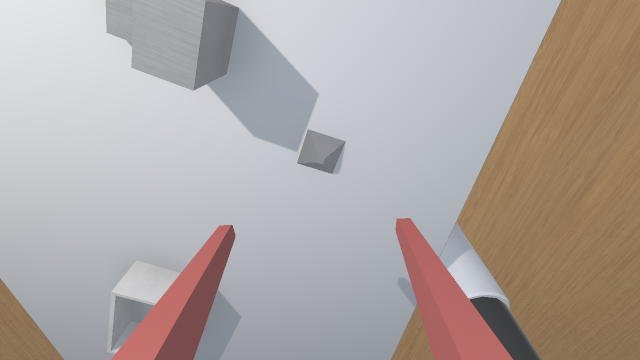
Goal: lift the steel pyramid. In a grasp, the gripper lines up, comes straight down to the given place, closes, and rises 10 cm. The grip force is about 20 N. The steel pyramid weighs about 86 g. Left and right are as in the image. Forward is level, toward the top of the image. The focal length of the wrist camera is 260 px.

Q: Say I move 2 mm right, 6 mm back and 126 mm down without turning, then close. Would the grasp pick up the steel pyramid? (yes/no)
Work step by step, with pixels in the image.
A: Open fingertips: (275, 147) and (365, 142)
Their height above the table: 10 mm
Way in: clear.
The fingers overlap it by 4 mm from their tips.
They meet a corner or a slope.
That's too steep for friction to hold.
Answer: no

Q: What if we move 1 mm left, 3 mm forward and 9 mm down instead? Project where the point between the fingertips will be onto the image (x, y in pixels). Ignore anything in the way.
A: (312, 212)

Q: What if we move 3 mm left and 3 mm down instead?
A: (308, 223)

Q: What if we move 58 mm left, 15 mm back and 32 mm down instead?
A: (230, 211)

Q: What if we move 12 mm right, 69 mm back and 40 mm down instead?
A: (331, 259)
